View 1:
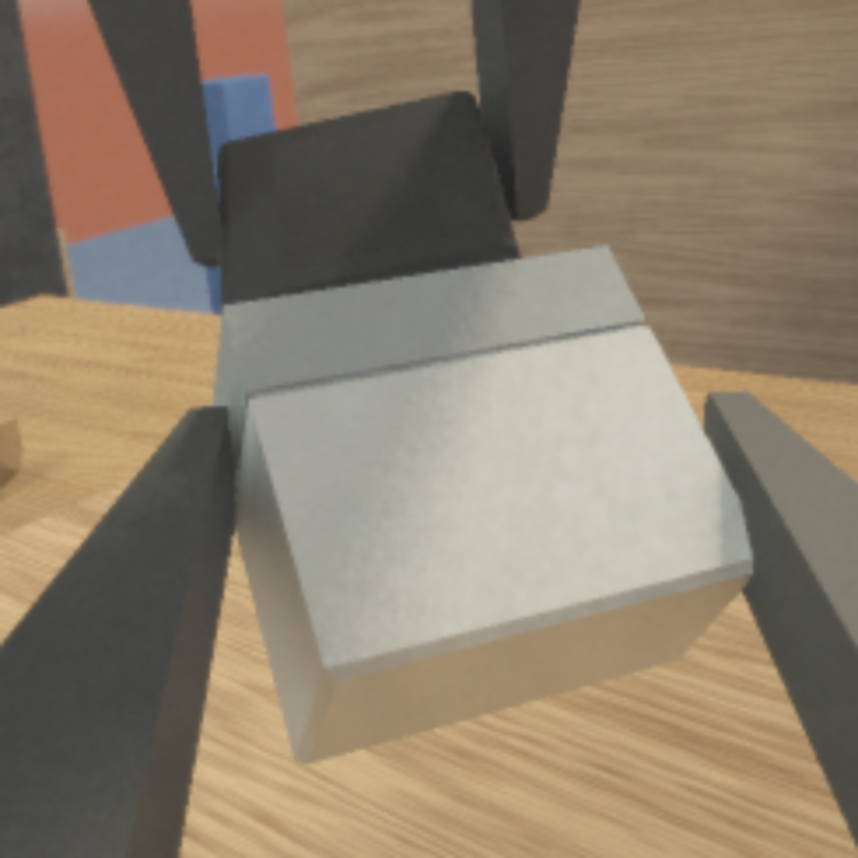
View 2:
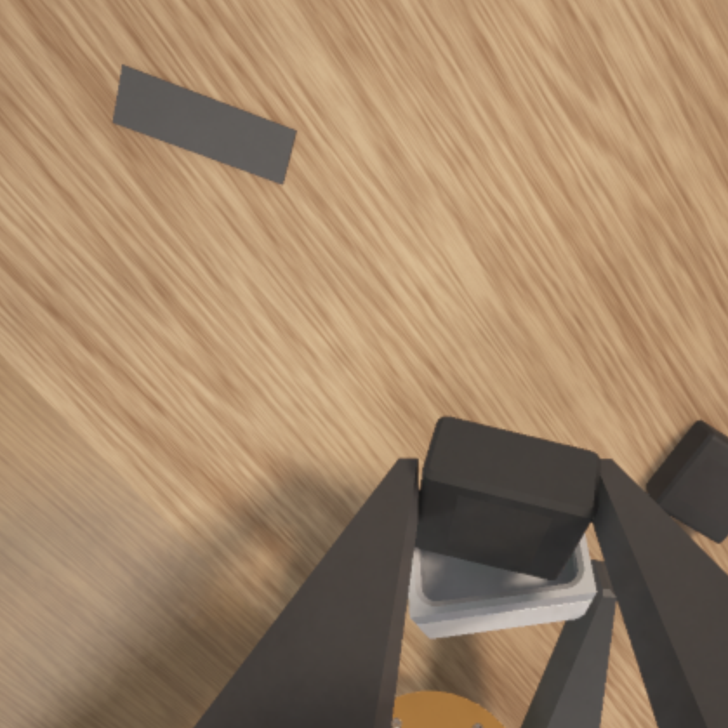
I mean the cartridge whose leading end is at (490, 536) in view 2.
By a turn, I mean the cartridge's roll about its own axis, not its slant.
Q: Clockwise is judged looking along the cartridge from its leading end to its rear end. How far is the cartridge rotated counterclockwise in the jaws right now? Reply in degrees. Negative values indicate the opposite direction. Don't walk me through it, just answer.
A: +11

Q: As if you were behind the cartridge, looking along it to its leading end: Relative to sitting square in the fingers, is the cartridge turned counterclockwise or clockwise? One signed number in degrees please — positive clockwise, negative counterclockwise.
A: +11

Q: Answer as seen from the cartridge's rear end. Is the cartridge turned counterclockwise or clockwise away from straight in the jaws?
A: clockwise

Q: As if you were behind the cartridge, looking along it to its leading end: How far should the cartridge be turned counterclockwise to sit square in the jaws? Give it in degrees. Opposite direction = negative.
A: +11
